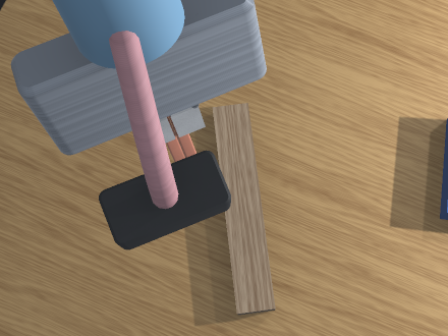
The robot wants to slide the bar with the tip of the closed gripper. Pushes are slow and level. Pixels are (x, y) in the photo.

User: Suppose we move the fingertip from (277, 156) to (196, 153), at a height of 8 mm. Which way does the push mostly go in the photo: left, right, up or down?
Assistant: left

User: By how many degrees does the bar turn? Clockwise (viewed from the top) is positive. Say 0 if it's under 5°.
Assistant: -31
